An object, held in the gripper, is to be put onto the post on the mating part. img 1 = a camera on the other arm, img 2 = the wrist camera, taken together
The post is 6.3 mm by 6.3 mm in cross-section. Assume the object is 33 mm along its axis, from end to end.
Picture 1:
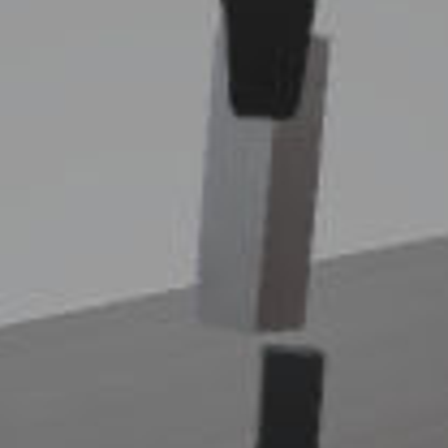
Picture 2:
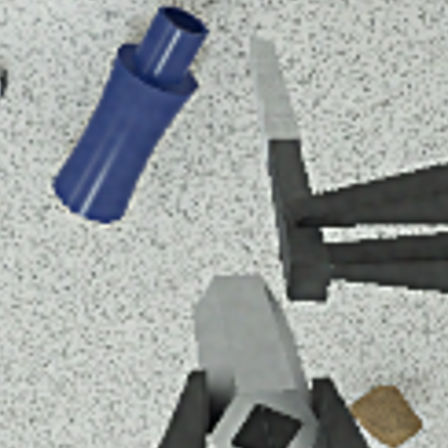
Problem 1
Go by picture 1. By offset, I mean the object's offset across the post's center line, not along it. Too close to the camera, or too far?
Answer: Too far.

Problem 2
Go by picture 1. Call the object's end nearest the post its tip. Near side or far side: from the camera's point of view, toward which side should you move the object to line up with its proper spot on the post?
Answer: Near side

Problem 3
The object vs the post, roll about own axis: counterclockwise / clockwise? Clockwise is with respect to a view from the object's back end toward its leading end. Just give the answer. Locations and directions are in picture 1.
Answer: clockwise

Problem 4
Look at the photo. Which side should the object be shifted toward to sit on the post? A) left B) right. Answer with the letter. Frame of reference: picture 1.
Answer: B

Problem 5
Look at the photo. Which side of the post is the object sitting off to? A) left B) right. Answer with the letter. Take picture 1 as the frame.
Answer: A

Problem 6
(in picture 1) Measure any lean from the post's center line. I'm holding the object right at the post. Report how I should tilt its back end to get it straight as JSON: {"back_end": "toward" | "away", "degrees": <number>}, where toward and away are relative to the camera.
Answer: {"back_end": "away", "degrees": 5}

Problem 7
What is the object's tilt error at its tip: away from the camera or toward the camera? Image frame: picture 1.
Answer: The tip is off by 5° away from the camera.
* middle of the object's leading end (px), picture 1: (247,322)
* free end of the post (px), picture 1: (293,350)
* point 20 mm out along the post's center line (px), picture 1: (304,159)
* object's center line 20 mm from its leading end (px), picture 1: (262,147)
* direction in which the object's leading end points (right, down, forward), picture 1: [-0.07, 0.96, 0.26]
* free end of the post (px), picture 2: (308,282)
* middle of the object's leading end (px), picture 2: (237,310)
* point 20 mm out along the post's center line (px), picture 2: (321,350)
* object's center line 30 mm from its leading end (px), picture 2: (263,420)
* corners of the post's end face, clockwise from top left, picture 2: (290,262), (332,265), (327,302), (285,300)
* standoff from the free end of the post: 1.5 mm
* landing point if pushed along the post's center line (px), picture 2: (237,305)
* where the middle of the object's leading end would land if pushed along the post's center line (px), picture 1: (246,335)

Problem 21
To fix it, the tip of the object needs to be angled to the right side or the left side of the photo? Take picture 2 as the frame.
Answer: It needs to be angled to the right side.

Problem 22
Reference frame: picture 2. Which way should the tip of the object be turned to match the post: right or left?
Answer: Right
